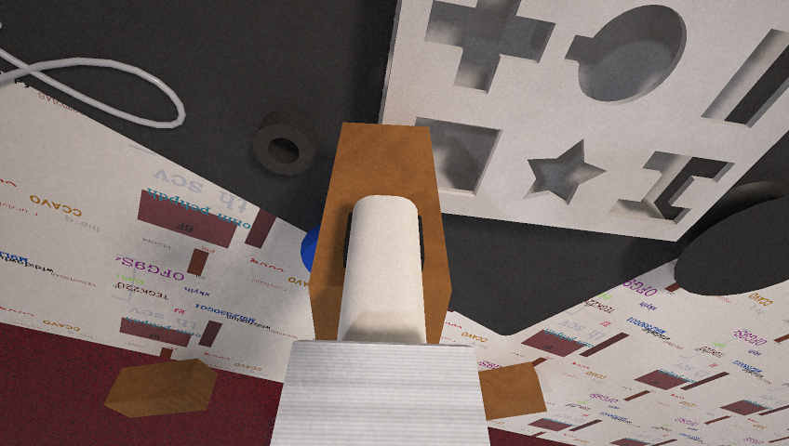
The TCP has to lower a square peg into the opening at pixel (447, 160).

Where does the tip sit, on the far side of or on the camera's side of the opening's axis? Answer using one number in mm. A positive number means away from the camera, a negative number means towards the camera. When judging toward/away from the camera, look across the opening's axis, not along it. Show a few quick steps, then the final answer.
Tip at (384, 161), opening at (447, 160)
Gap along the axis ≈ 1.4 mm
Pushed straight in, it lands at (384, 159)
Its miss has a component of 6.0 px towards the camera
Scale that way ≈ 1.73 px/mm
Offset = 6.0 / 1.73 = 3.5 mm
=> -3.5
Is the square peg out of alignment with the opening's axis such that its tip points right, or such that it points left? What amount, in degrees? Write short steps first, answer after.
Tip at (384, 161)
20 mm back along its center line: (383, 186)
If it were straight, that would be at (383, 188)
The difference has a component of 0.1 px right
At about 2.29 px/mm, that's 0.1 / 2.29 = 0.0 mm
Its back end leans asin(0.0 / 20) = 0° that way
=> 0°
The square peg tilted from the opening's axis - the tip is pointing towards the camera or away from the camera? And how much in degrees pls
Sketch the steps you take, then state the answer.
If it were straight, the square peg would be seen about 36° from end-on
It's seen about 32° from end-on
Its back end leans 36 - 32 = 4° towards the camera, so its tip points away from the camera
=> Away, 4°
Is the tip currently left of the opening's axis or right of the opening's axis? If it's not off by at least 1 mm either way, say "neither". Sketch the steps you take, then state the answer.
Tip at (384, 161), opening at (447, 160)
Gap along the axis ≈ 1.4 mm
Pushed straight in, it lands at (384, 159)
Its miss has a component of 63.1 px left
Scale that way ≈ 2.11 px/mm
Offset = 63.1 / 2.11 = 29.9 mm
=> Left
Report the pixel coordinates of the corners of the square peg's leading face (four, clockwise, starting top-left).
(342, 122), (429, 126), (420, 194), (345, 191)
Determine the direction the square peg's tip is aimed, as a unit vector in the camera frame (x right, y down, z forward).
[0.00, -0.66, 0.75]
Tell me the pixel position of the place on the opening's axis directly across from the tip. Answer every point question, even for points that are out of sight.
(448, 162)
